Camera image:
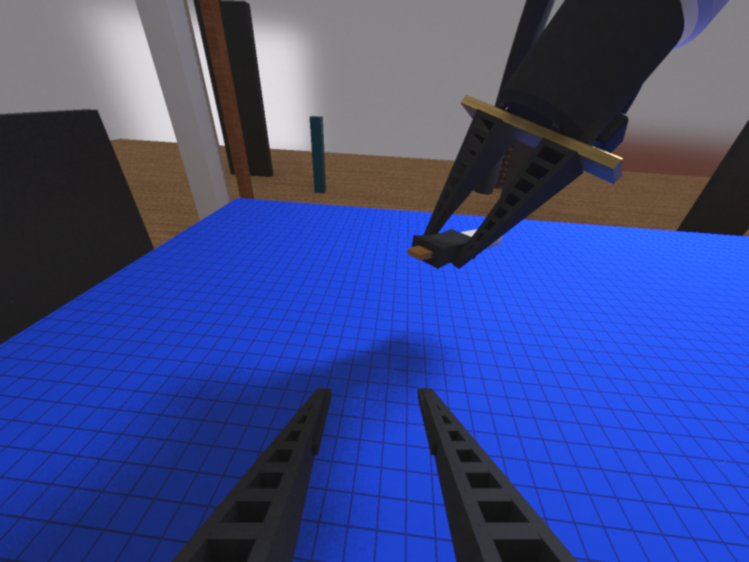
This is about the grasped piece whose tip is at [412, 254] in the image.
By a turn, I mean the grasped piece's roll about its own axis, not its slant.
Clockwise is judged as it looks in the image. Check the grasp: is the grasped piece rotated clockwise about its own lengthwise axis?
No

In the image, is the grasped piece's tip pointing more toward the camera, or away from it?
Toward
